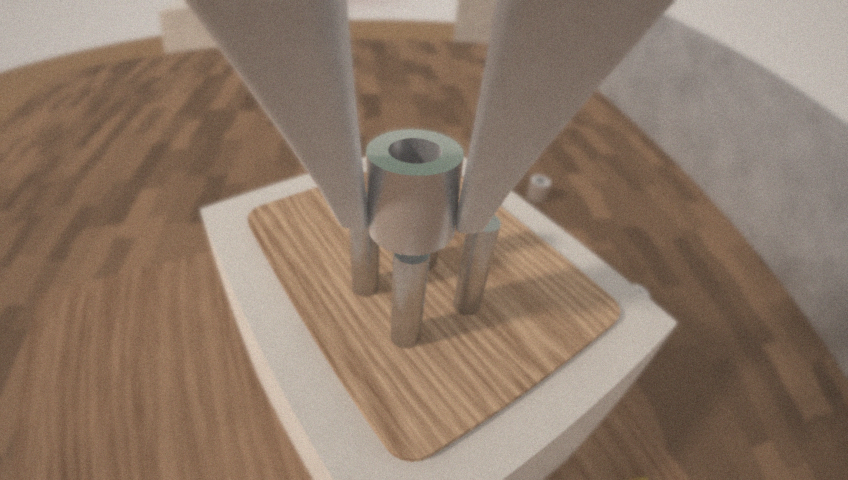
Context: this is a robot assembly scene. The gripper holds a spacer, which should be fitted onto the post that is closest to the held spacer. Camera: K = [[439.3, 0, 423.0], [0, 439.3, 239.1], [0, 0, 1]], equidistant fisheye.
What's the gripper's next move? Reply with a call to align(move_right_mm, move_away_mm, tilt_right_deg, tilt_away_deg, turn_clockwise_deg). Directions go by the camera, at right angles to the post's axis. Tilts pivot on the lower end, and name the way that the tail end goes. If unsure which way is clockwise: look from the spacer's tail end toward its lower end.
align(0.5, 0.0, 1, -1, 0)
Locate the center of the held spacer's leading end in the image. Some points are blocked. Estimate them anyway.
(411, 227)
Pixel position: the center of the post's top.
(411, 251)
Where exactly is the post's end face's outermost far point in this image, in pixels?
(412, 239)
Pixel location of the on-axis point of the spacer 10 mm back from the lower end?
(413, 189)
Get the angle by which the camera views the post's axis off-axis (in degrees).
48
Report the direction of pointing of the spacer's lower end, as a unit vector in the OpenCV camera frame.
[-0.05, 0.77, 0.64]
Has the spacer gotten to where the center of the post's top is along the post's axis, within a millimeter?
no
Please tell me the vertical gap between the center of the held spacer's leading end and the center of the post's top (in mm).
7.1
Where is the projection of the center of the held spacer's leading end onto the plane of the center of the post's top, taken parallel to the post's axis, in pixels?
(409, 251)
